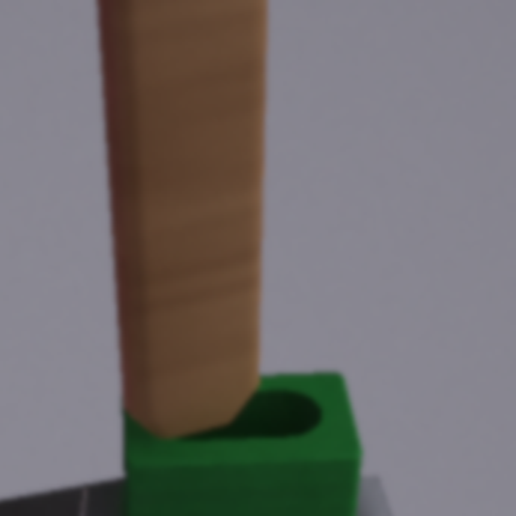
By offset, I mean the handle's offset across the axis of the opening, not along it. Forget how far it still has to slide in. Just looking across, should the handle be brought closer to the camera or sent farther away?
farther away
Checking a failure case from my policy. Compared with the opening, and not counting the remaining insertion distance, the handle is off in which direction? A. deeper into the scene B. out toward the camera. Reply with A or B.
B
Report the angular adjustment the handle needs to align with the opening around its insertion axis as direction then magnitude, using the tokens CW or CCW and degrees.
CW 18
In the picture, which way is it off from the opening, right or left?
left
